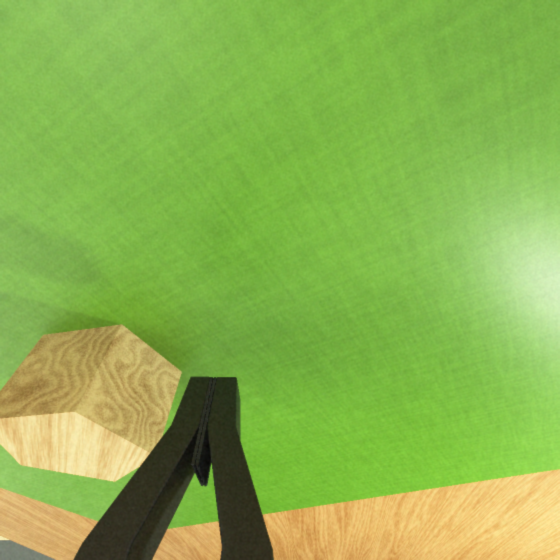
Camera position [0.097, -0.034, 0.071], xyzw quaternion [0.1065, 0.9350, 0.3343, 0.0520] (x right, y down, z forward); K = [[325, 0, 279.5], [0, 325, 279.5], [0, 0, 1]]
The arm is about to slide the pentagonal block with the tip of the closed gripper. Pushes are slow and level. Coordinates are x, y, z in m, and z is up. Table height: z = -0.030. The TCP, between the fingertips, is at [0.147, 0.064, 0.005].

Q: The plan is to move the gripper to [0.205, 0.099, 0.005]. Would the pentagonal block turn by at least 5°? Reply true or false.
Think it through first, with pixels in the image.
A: The push goes from [216, 389] to [124, 445].
In the image, it goes mostly left.
The center of mass is at [94, 403]. Projected to the push's height, it's at [79, 433].
The push's line passes below the center of mass.
Pushing left, below the center of mass, turns it clockwise.
Answer: true

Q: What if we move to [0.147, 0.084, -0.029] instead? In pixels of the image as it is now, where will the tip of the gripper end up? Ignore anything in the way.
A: [243, 348]

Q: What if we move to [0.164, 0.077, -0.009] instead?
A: [195, 381]
